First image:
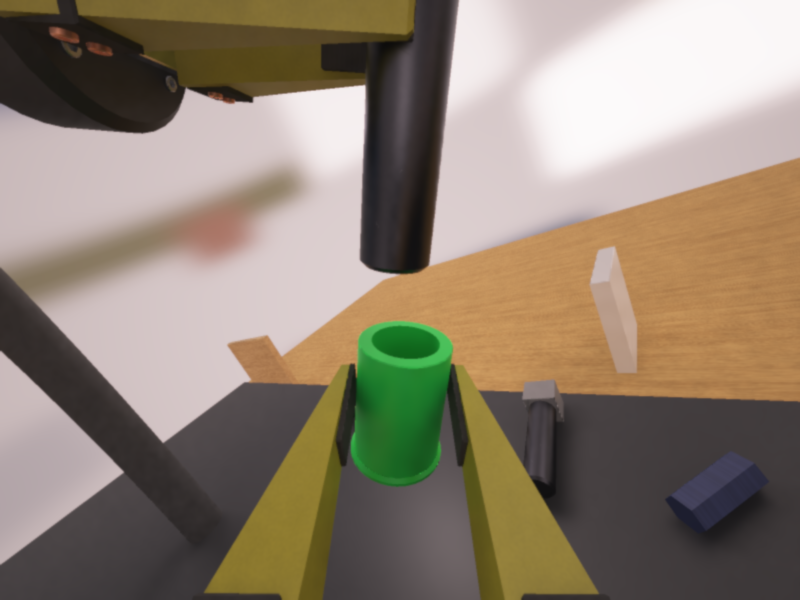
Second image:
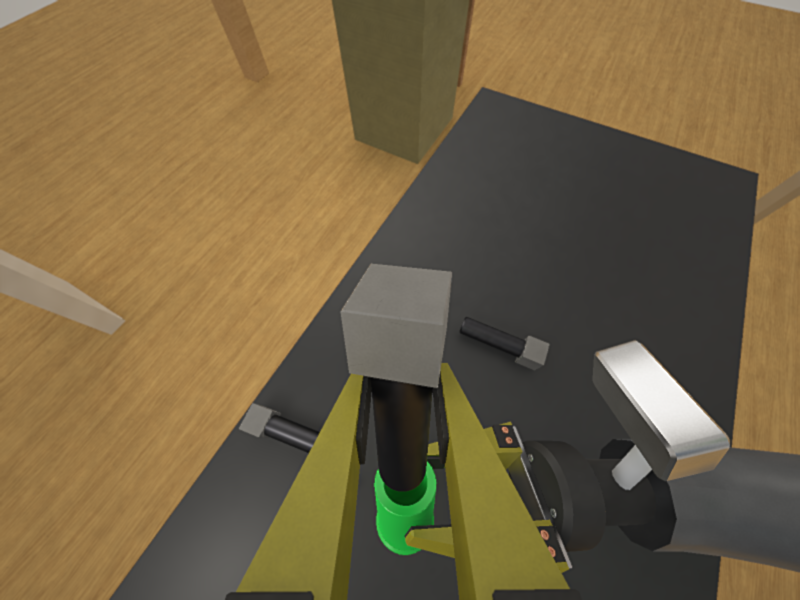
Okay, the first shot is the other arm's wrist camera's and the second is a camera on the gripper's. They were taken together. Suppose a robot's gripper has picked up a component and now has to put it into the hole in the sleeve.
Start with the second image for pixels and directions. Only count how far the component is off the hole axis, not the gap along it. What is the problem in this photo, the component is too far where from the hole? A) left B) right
A

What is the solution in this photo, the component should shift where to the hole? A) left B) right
B

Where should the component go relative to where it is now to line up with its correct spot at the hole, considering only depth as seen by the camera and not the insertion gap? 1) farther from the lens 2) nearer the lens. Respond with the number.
1

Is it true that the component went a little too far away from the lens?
No
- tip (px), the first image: (394, 265)
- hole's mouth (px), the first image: (405, 340)
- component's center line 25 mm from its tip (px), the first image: (399, 193)
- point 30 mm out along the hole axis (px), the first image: (412, 265)
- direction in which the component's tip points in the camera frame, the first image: [-0.08, 0.93, 0.35]
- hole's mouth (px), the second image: (405, 481)
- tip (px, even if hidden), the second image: (402, 467)
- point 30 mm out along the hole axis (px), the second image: (405, 453)
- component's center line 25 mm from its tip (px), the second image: (402, 440)
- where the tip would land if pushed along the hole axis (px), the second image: (402, 493)
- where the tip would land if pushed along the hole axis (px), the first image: (389, 336)

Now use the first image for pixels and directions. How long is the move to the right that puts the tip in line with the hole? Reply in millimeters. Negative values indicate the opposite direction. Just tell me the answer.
6.7

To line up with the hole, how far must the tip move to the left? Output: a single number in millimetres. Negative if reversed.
-6.7
